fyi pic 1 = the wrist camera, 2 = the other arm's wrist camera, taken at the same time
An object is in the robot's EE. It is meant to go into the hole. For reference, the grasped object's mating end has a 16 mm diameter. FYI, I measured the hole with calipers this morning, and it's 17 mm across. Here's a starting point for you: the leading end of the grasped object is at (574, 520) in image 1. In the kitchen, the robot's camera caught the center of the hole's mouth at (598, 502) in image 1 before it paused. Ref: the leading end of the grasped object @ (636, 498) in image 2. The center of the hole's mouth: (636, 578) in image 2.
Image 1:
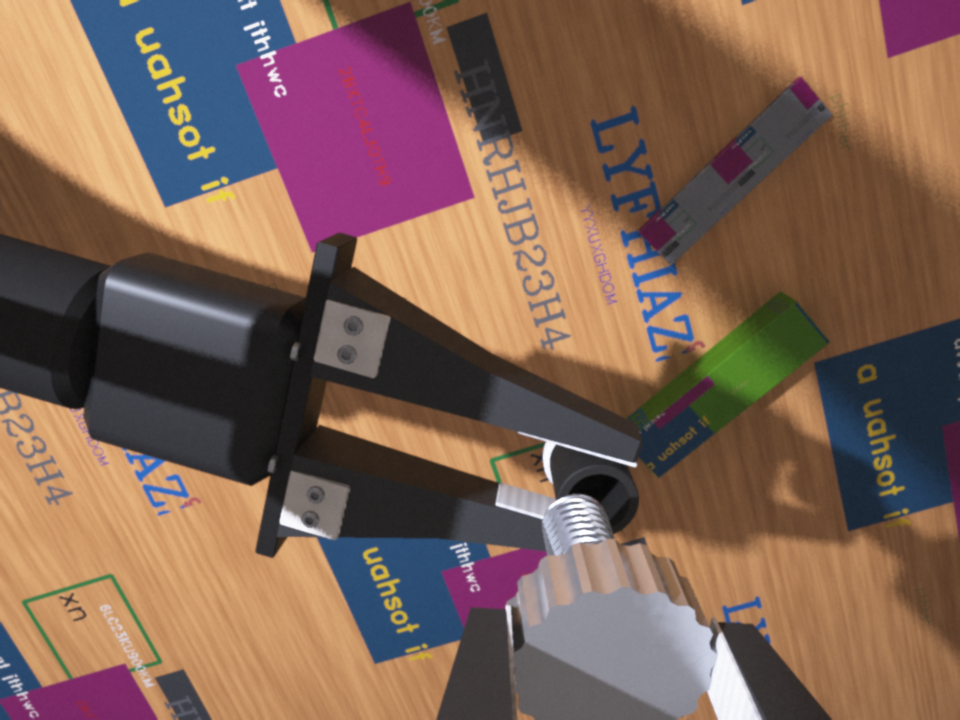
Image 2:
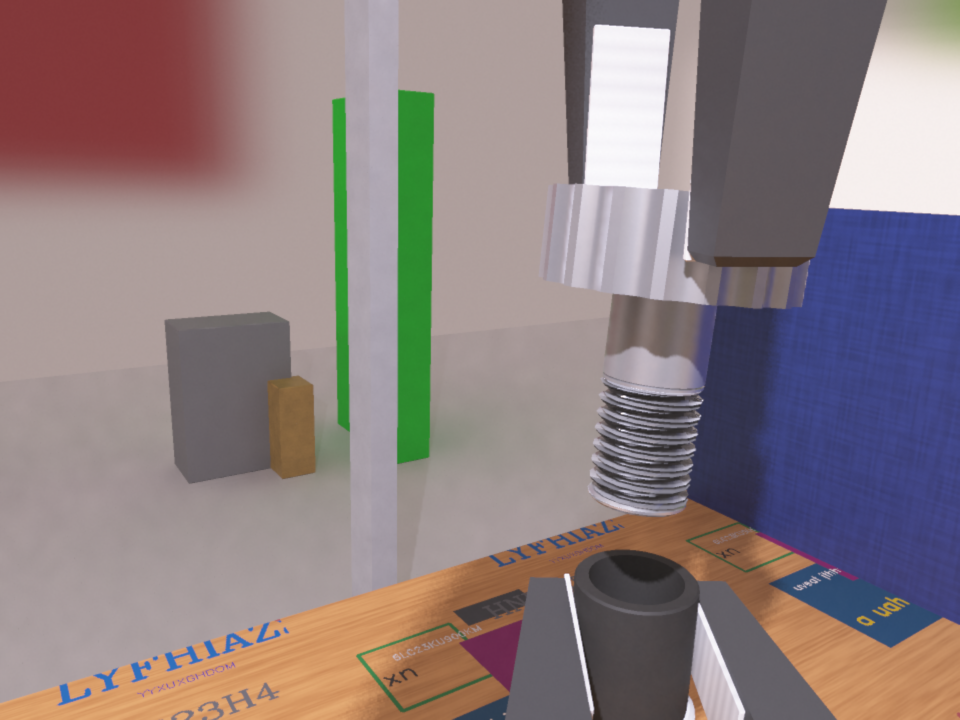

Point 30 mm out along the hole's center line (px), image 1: (617, 567)
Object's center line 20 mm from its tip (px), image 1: (588, 574)
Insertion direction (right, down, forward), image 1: [0.00, -0.32, 0.95]
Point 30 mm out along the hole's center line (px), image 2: (650, 419)
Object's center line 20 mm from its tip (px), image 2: (653, 376)
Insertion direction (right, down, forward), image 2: [-0.03, 0.97, 0.25]
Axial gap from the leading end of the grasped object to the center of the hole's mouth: 20 mm
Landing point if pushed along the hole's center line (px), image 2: (626, 610)
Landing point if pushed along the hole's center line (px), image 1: (565, 481)
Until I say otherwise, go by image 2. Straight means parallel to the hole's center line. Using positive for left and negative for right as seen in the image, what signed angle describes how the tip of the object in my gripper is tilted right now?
3°
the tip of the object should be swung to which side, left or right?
right
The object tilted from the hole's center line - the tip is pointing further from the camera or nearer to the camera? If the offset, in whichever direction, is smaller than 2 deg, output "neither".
Nearer
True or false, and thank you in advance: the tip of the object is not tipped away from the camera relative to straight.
True
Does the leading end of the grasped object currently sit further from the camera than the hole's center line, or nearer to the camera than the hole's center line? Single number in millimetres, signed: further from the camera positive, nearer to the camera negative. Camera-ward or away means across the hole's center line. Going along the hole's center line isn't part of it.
-11
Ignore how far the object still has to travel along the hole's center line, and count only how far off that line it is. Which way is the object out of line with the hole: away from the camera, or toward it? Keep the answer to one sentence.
It is out of line toward the camera.
